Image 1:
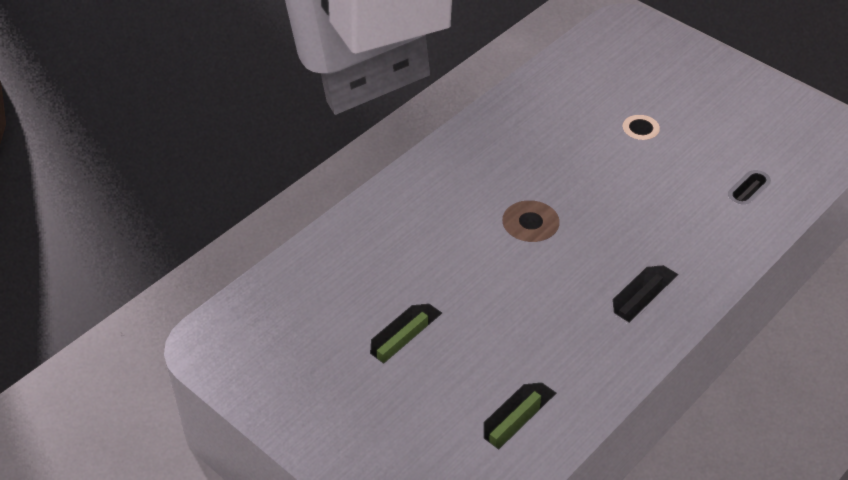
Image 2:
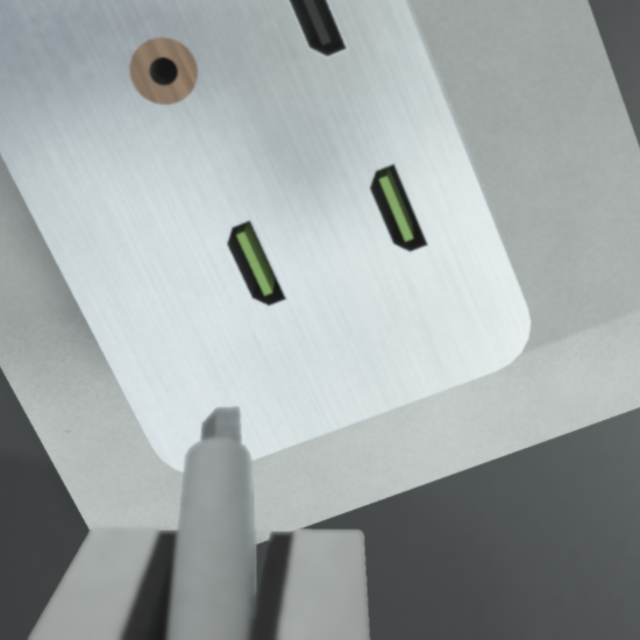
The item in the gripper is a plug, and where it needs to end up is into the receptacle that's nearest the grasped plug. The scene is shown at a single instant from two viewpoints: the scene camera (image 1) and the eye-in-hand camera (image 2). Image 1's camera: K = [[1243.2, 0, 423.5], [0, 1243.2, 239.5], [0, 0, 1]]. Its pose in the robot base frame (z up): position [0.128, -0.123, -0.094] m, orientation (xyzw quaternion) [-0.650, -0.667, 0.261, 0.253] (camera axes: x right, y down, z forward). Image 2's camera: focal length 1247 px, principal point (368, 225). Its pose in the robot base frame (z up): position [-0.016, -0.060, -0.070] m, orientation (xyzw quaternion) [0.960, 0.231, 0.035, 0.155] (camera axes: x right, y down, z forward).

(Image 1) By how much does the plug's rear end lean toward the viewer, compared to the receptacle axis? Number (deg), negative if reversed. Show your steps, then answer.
Tip at (376, 85)
10 mm back along its center line: (367, 31)
If it were straight, that would be at (373, 25)
The difference has a component of 6.0 px toward the viewer
At about 4.87 px/mm, that's 6.0 / 4.87 = 1.2 mm
Its rear end leans asin(1.2 / 10) = 7° that way, so its tip points away from the viewer
=> 7
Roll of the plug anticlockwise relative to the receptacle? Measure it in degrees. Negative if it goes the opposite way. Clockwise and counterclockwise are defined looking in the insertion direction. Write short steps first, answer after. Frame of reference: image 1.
Across its tip, its midline runs from (328, 105) to (423, 65)
Matched to the receptacle, that would run from (339, 116) to (411, 54)
So it's rolled about 22° clockwise
=> -22
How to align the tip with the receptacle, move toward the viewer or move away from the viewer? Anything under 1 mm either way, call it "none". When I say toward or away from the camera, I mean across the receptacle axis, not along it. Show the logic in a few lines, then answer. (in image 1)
Image 1: tip at (376, 85), receptacle at (402, 330)
Image 2: tip at (223, 455), receptacle at (254, 265)
Let g be the gap along the axis, d the offset away from image 1's camera, and s the offset to the right in image 1
s ≈ -2.8 mm
In image 1 it looks 32.7 mm out along the axis: 0.62 g + 0.78 d + 0.01 s = 32.7
In image 2 it looks 2.3 mm across the axis (right is positive): -0.99 d + 0.13 s = 2.3
Solving: g = 56.2 mm, d = -2.7 mm
=> Away
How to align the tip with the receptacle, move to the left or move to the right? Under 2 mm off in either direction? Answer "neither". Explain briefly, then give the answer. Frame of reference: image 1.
Tip at (376, 85), receptacle at (402, 330)
Gap along the axis ≈ 55.9 mm
Pushed straight in, it lands at (386, 343)
Its miss has a component of 16.9 px to the left
Scale that way ≈ 5.97 px/mm
Offset = 16.9 / 5.97 = 2.8 mm
=> Right
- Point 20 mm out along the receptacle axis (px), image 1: (400, 250)
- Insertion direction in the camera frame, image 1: [0.00, 0.68, 0.74]
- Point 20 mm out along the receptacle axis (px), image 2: (241, 312)
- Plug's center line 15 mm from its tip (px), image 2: (219, 538)
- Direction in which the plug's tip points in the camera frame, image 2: [-0.08, -0.43, 0.90]
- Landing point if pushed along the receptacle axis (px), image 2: (262, 286)
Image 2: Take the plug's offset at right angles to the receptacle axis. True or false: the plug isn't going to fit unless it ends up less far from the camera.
True
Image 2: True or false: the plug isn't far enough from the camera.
False
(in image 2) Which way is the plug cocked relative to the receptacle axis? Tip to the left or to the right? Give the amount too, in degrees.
6° left
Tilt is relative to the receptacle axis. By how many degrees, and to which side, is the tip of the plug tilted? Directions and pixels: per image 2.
6° to the left
